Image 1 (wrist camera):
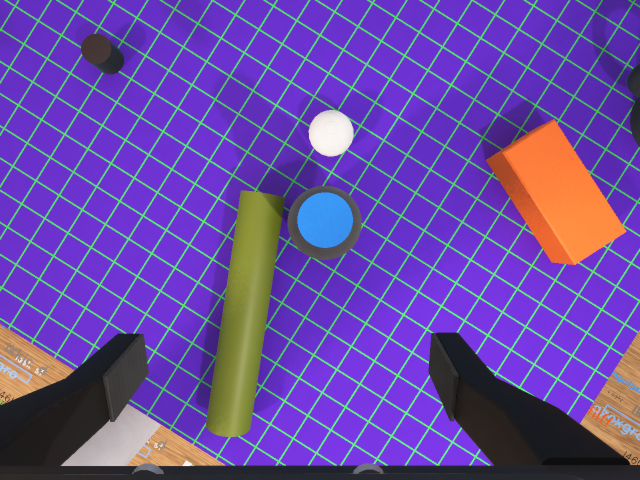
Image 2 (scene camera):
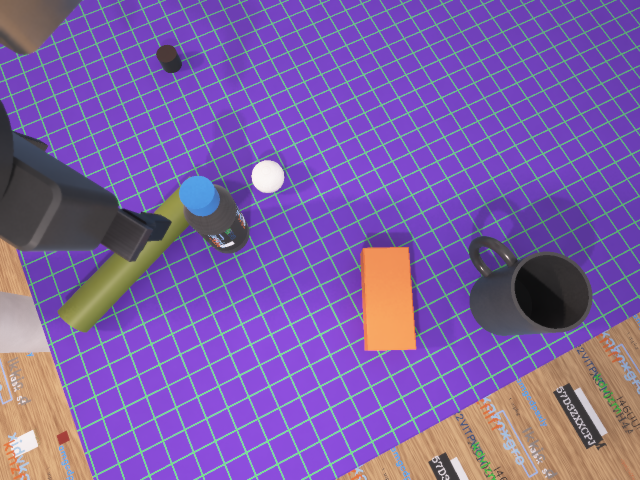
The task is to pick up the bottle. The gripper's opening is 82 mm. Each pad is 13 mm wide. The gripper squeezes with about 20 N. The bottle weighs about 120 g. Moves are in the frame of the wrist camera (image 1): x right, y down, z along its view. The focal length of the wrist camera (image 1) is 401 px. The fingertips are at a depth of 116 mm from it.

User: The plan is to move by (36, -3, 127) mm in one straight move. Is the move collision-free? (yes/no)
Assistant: yes

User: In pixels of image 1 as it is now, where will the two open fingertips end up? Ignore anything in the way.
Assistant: (296, 289) and (431, 289)

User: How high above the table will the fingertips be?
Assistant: 87 mm
